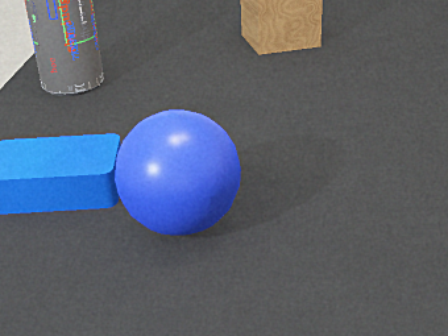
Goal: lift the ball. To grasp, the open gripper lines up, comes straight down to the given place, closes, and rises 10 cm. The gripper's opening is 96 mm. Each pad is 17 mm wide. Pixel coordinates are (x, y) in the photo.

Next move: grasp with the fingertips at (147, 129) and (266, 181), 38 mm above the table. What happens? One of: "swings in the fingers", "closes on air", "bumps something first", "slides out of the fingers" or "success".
success
